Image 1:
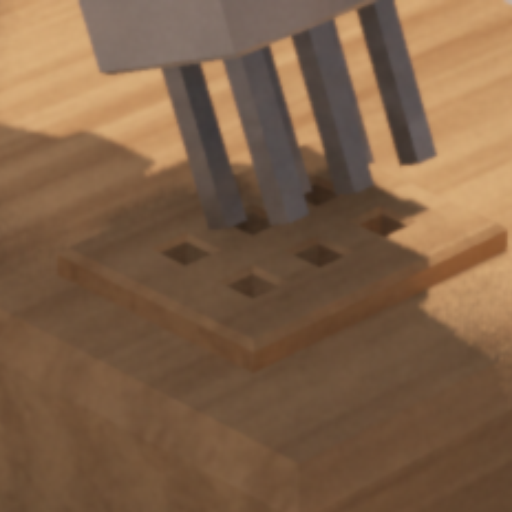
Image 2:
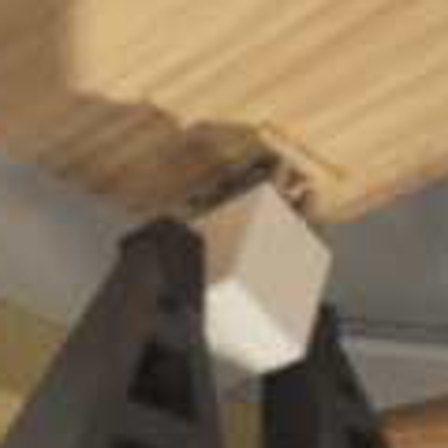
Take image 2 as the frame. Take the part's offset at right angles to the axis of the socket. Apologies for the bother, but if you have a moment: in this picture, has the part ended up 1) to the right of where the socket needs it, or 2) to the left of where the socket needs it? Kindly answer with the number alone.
1

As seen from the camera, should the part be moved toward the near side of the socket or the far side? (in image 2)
far

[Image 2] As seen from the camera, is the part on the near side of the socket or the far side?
near

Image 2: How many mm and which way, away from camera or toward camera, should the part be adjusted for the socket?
2.0 mm away from the camera.

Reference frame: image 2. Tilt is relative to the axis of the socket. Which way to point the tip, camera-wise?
Toward the camera.

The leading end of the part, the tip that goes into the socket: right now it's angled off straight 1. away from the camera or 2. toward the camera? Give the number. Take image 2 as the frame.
1

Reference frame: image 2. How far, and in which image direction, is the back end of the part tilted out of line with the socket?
15° to the left
